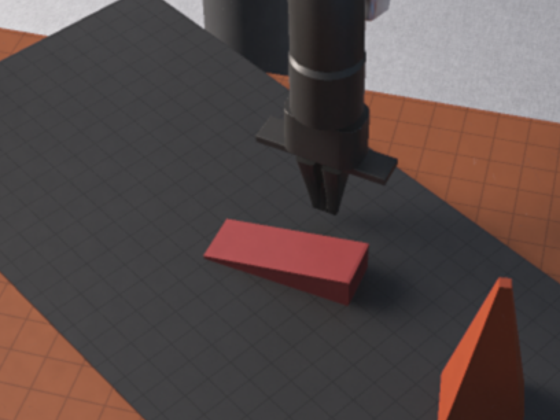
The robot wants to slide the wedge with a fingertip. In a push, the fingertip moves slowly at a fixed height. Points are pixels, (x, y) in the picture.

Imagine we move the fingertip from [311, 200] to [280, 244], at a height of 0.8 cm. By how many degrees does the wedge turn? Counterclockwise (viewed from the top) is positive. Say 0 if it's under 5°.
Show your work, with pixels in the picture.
In the picture, it goes mostly down.
The center of mass is at [303, 260].
The push's line passes left of the center of mass.
Pushing down, left of the center of mass, turns it counterclockwise.
Answer: 15
